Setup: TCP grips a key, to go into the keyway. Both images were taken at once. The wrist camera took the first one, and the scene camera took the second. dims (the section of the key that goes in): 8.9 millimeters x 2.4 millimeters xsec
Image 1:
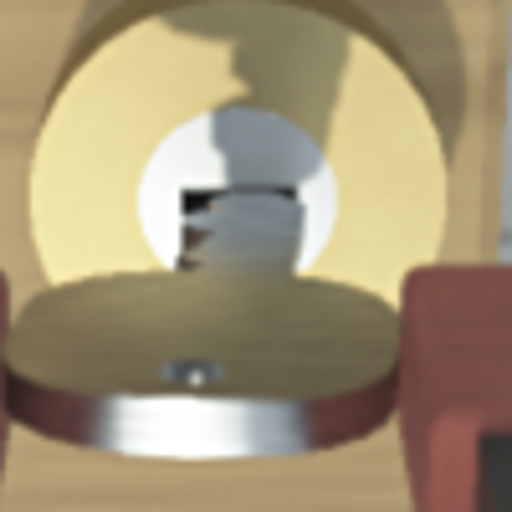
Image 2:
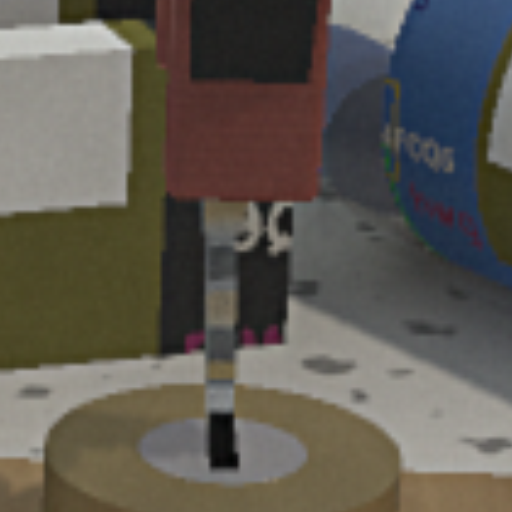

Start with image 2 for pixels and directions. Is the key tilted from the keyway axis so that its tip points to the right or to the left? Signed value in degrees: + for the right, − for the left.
2
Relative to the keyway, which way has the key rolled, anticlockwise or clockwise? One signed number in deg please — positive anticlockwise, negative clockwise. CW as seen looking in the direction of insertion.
0
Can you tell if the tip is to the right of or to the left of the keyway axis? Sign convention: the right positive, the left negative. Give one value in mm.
0
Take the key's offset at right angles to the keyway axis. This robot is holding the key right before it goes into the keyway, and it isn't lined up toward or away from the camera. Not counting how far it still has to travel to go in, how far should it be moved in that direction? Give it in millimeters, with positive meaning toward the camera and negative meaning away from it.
+1 mm
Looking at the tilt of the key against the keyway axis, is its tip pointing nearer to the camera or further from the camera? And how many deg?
6° further
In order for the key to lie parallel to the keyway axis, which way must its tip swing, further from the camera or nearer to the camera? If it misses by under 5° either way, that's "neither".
nearer
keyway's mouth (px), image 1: [238, 201]
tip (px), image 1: [250, 206]
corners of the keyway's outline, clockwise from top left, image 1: [178, 185], [298, 185], [298, 218], [178, 218]
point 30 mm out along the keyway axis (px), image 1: [244, 352]
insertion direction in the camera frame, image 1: [0.00, -0.37, 0.93]
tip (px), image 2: [219, 426]
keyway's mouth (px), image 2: [222, 450]
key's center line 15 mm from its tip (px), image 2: [220, 274]
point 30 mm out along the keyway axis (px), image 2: [239, 125]
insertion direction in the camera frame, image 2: [-0.01, 0.92, 0.38]
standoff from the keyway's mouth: 2 mm
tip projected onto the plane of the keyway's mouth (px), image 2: [218, 446]
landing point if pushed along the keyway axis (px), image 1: [249, 198]
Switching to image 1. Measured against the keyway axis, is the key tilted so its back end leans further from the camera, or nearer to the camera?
nearer
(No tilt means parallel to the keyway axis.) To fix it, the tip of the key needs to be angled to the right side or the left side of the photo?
It needs to be angled to the left side.
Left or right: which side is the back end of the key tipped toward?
Left
